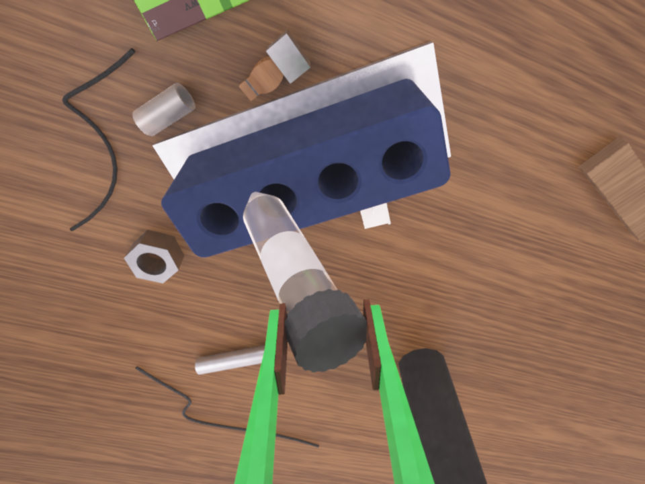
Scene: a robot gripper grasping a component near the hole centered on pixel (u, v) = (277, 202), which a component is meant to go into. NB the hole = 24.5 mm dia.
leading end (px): (255, 196)
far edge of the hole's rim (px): (273, 218)
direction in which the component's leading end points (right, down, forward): [-0.37, -0.55, 0.75]
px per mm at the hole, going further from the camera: 1.4
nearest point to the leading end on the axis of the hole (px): (275, 211)
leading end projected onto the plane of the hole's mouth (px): (257, 187)
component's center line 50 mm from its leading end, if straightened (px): (243, 247)
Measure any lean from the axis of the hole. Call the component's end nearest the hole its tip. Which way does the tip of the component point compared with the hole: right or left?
Left
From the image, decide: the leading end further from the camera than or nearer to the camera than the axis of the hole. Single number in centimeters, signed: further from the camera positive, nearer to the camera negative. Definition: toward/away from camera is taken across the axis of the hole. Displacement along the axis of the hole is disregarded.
-0.77
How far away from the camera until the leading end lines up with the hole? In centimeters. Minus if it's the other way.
0.77
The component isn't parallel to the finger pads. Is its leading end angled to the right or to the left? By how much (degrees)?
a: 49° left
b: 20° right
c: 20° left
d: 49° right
c
